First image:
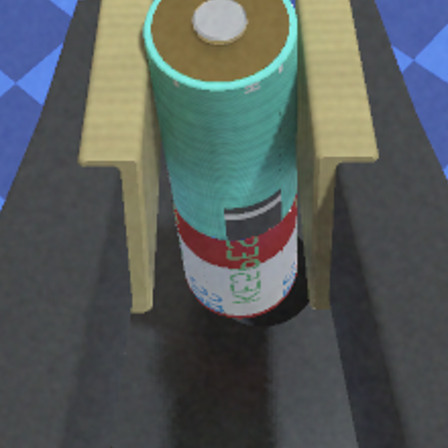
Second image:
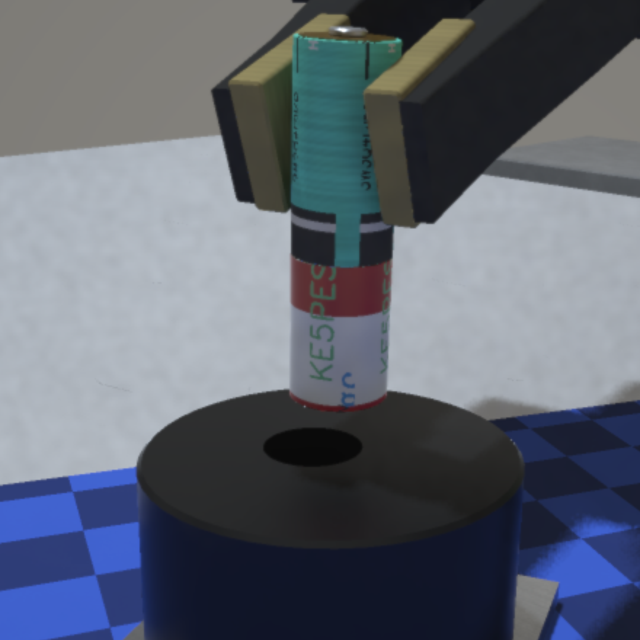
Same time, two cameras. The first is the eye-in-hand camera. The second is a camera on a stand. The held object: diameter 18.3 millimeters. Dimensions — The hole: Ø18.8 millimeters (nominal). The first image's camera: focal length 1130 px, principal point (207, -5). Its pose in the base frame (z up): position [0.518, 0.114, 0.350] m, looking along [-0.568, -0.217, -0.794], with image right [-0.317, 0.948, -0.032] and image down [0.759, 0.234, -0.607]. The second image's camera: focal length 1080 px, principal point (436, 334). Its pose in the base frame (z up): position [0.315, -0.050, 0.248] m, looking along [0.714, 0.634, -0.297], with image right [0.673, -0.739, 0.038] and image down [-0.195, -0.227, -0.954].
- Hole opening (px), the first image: (262, 273)
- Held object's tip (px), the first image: (240, 265)
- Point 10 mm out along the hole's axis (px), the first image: (262, 248)
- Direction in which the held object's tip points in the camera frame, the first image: [0.06, 0.63, 0.78]
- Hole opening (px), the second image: (313, 446)
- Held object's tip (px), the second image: (338, 394)
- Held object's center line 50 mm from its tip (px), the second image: (345, 125)
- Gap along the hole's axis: 10.2 mm
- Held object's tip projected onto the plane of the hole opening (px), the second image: (337, 444)
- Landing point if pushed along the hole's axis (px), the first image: (241, 290)
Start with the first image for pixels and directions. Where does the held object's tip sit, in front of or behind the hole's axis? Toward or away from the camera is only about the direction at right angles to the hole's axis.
In front
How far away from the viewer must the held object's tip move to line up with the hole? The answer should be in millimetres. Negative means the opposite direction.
+3.1
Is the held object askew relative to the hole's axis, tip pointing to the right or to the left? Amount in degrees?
Right, 2 degrees
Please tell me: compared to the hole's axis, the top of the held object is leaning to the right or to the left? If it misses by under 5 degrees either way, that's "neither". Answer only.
neither
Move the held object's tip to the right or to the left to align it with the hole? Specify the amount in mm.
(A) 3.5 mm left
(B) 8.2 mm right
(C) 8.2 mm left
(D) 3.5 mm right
D
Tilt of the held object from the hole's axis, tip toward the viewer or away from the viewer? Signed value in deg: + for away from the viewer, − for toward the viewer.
-1
